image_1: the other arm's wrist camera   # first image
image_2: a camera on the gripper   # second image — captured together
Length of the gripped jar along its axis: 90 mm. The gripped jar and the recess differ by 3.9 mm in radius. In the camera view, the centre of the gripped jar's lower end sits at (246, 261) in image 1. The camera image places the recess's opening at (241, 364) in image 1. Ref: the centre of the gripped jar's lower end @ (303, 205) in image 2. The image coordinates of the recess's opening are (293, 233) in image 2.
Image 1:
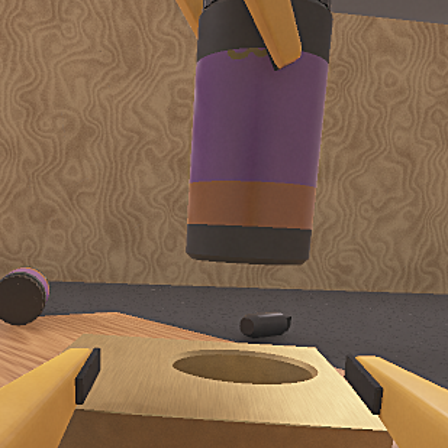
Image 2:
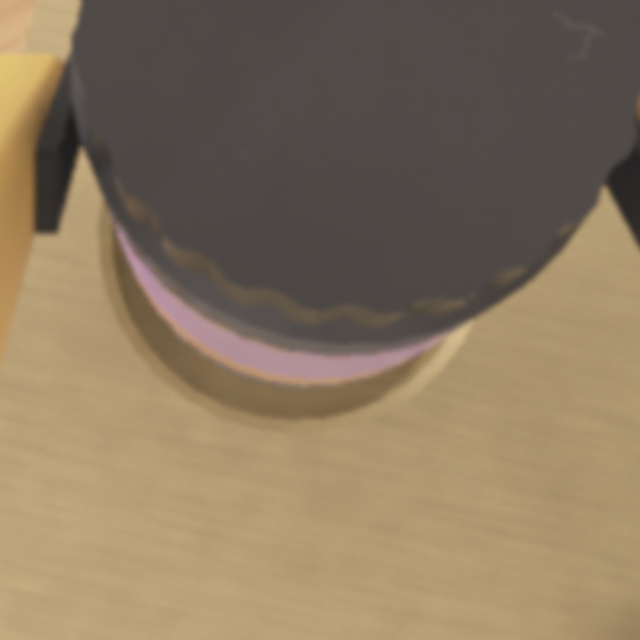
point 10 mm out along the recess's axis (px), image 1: (243, 337)
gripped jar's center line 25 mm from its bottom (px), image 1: (251, 186)
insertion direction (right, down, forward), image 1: [-0.05, 0.98, 0.21]
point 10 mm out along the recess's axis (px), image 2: (296, 223)
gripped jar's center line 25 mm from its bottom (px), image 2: (314, 171)
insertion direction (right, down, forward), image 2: [0.05, 0.22, 0.98]
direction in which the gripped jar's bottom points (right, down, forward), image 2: [0.05, 0.21, 0.98]
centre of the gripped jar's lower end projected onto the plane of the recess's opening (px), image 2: (292, 243)
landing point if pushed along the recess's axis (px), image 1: (237, 364)

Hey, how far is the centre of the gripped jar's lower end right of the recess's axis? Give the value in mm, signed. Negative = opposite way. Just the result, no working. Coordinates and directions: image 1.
-1.4

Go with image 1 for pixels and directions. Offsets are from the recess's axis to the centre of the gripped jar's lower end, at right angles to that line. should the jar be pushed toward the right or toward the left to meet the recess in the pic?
toward the right

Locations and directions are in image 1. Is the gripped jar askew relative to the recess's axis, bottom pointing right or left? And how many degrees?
0.0°

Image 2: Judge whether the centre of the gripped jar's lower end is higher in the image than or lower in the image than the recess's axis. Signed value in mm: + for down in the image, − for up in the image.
1.4
